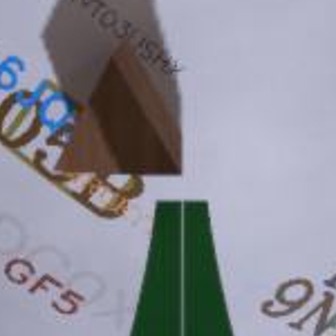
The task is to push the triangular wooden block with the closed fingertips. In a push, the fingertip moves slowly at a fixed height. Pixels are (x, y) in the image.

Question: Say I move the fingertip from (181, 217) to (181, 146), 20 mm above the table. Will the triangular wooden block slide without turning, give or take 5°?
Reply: No.
